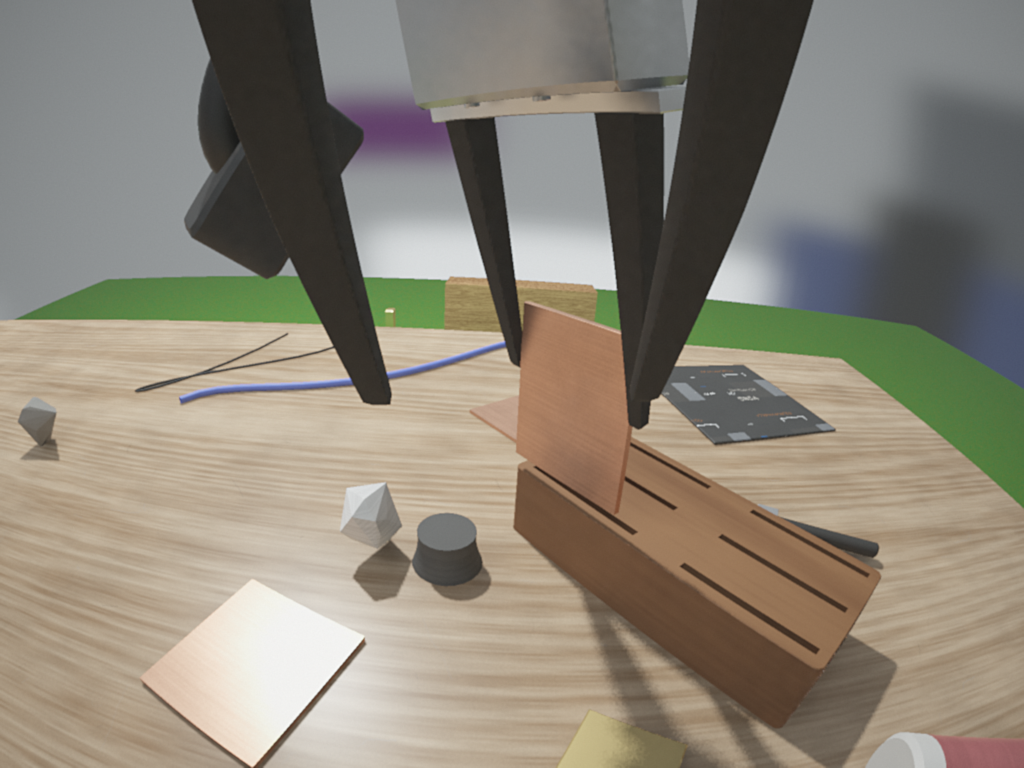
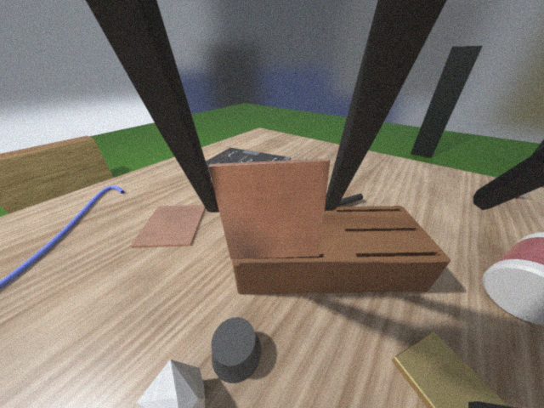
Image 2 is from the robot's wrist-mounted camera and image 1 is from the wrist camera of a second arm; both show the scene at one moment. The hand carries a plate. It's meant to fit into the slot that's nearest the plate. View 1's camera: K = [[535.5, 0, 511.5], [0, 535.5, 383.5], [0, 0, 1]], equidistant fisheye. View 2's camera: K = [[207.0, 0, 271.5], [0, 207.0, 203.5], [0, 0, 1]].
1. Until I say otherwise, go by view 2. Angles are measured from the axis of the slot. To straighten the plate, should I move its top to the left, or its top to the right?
Top to the right
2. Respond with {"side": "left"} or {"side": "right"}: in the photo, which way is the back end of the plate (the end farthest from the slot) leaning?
{"side": "left"}
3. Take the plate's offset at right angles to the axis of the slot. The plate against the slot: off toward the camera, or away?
toward the camera
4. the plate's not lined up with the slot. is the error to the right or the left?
to the left
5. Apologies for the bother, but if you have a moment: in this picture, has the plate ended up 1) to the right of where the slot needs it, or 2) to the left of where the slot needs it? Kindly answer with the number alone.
2
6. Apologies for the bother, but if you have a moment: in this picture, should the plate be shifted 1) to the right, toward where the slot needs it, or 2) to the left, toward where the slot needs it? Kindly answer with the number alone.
1
